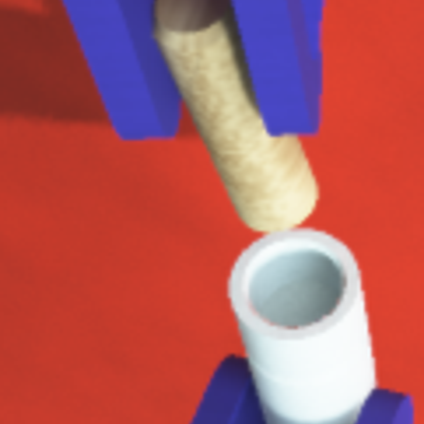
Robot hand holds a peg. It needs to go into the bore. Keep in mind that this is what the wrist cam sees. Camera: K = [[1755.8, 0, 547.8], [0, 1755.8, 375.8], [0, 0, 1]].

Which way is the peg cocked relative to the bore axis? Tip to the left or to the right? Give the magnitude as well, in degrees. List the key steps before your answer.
Tip at (278, 202)
30 mm back along its center line: (204, 31)
If it were straight, that would be at (240, 30)
The difference has a component of 35.7 px to the left
At about 10.43 px/mm, that's 35.7 / 10.43 = 3.4 mm
Its rear end leans asin(3.4 / 30) = 7° that way, so its tip points to the right
=> right, 7°

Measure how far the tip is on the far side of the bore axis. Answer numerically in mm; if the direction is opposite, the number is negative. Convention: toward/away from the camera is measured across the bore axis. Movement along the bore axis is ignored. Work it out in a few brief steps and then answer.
Tip at (278, 202), bore at (294, 283)
Gap along the axis ≈ 12.6 mm
Pushed straight in, it lands at (291, 261)
Its miss has a component of 22.7 px further from the camera
Scale that way ≈ 7.23 px/mm
Offset = 22.7 / 7.23 = 3.1 mm
=> +3.1
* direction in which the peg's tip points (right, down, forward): [0.10, 0.46, 0.88]
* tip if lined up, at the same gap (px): (281, 225)
